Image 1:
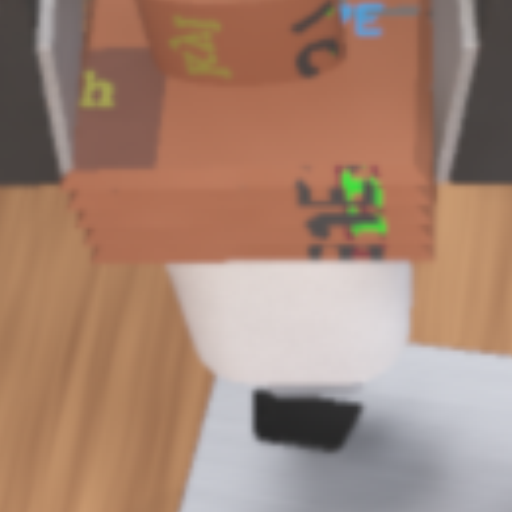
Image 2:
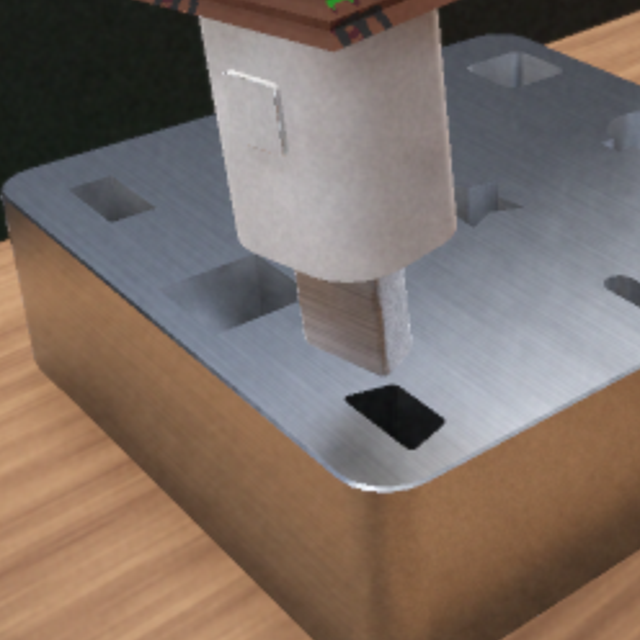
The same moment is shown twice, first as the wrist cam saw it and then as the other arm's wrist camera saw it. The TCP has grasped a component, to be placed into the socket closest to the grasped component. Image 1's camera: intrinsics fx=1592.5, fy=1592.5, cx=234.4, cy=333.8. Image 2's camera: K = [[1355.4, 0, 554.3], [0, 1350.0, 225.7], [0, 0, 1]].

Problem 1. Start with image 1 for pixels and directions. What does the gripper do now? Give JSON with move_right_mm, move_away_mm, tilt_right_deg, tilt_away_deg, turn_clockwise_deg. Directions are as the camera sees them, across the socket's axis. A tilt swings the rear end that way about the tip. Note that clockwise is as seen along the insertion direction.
{"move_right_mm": -4.5, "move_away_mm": -1.0, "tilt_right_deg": -3, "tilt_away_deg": -1, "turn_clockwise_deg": 10}
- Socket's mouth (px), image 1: [302, 421]
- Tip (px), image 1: [316, 371]
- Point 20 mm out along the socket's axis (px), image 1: [278, 361]
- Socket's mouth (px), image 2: [398, 412]
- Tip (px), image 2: [363, 347]
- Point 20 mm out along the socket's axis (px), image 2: [392, 298]
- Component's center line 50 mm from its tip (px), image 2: [319, 18]
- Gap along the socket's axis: 11.3 mm
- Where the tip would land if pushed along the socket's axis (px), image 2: [367, 411]
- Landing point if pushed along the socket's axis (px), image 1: [328, 404]
